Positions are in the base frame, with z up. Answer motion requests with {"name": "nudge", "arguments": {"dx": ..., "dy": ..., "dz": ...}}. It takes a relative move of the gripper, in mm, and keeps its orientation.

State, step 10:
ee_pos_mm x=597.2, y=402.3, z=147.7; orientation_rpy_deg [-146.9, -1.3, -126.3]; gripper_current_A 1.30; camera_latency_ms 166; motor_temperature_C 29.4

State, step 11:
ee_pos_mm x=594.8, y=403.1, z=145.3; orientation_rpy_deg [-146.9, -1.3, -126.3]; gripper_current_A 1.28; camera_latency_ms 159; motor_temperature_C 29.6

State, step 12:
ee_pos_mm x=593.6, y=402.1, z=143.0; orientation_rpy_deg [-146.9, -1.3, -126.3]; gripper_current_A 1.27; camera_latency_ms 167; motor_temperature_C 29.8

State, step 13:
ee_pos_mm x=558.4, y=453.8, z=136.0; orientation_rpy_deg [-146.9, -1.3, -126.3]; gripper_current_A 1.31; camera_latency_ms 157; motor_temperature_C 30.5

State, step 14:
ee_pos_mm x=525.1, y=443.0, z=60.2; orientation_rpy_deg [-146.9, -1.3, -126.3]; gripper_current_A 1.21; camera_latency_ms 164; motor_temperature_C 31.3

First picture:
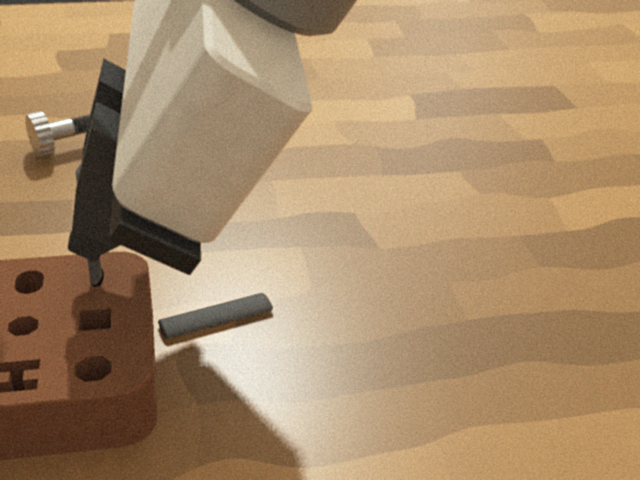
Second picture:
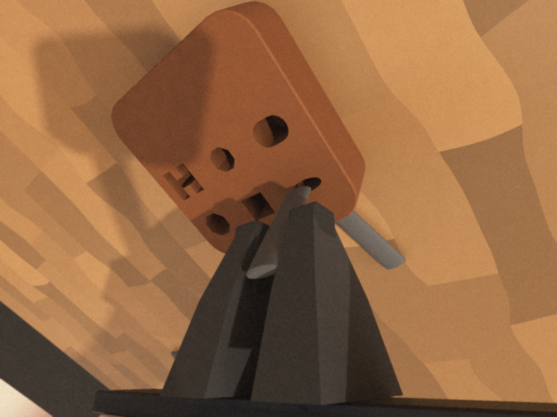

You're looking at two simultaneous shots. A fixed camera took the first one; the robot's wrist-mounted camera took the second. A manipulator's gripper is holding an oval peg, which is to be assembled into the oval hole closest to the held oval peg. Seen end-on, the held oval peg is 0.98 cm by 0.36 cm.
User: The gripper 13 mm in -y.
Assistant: {"name": "nudge", "arguments": {"dx": 0.0, "dy": -13.0, "dz": 0.0}}

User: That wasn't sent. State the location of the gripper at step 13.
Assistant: x=558.4, y=453.8, z=136.0
